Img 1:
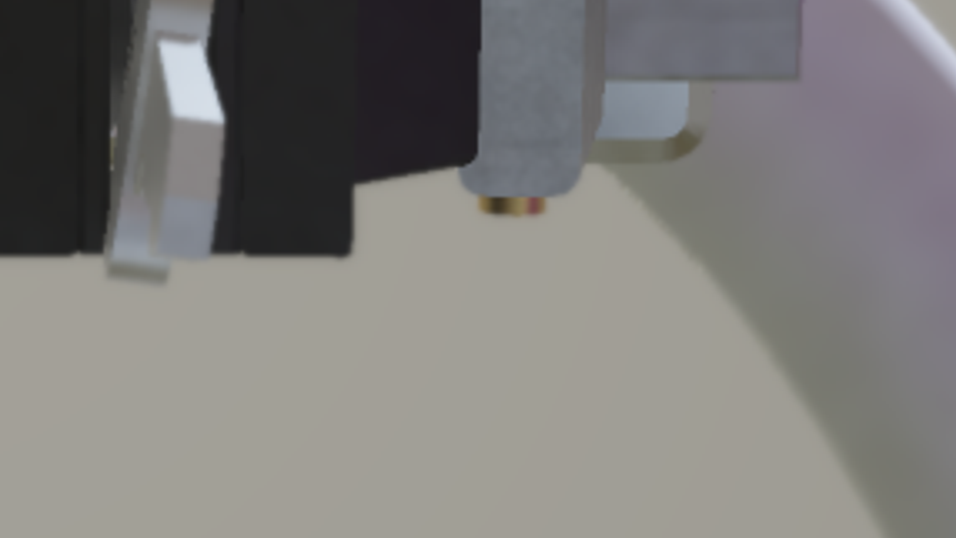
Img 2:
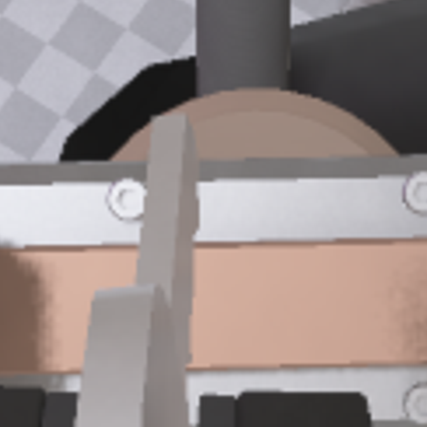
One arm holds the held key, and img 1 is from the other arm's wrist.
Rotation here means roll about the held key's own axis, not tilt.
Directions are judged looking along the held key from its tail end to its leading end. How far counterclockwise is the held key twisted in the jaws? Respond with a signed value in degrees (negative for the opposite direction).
8
